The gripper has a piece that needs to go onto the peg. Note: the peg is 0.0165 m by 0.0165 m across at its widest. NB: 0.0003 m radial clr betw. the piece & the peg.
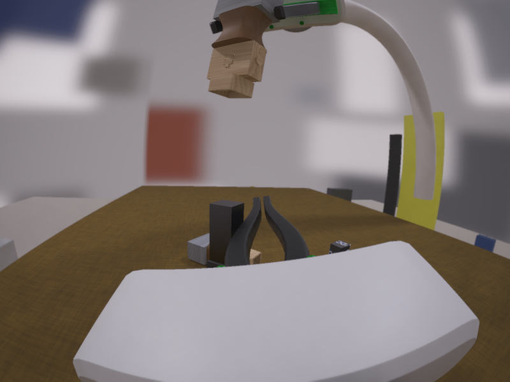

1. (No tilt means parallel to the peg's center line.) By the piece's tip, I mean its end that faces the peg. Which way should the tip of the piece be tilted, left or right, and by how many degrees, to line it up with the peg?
Right, 6 degrees

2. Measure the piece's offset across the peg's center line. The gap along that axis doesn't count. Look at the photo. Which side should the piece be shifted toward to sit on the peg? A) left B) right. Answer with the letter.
B

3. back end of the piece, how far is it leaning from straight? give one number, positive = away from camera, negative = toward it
-4°

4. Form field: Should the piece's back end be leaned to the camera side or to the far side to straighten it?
The back end should be leaned 4° to the far side.

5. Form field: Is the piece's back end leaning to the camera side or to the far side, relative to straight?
The back end leans 4° to the camera side.
